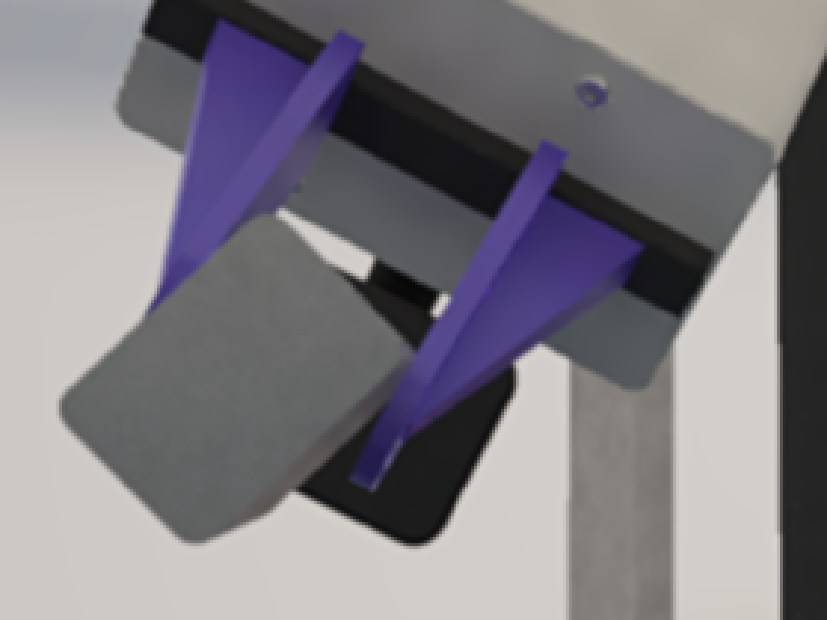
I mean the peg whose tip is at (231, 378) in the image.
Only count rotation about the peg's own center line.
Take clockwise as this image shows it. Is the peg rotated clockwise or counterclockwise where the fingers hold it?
Clockwise
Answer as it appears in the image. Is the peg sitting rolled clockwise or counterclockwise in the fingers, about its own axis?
Clockwise
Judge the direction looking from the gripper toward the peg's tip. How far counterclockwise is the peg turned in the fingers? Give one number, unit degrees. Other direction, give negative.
18
